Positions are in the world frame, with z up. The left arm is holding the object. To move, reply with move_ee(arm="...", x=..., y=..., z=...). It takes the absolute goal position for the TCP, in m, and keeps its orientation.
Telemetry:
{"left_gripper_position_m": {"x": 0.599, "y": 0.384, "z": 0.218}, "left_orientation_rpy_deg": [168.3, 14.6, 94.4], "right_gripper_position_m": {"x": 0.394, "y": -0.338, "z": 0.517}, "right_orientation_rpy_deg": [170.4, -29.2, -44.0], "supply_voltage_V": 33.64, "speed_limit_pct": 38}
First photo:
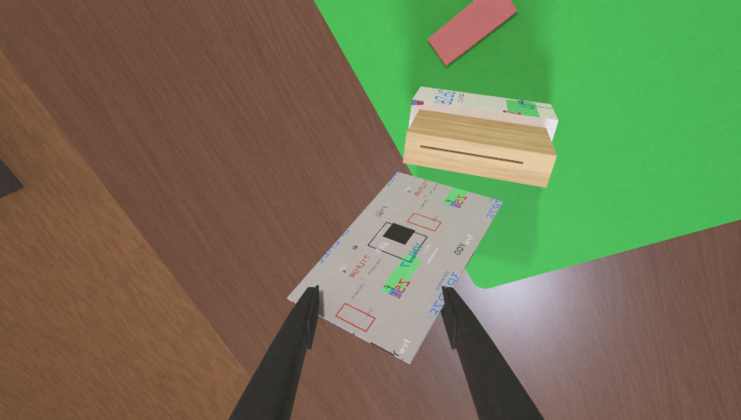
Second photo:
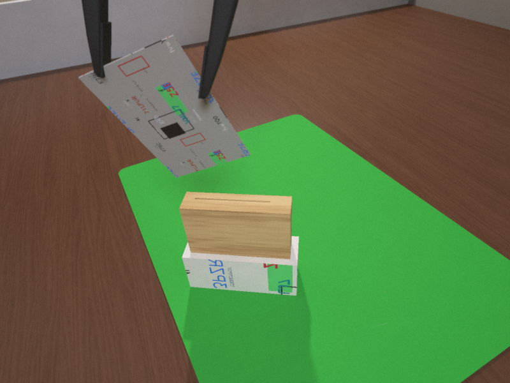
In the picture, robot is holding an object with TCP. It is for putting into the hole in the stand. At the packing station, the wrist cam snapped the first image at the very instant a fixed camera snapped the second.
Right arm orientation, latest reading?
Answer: [170.4, -29.2, -44.0]
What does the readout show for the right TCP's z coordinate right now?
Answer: 0.517 m
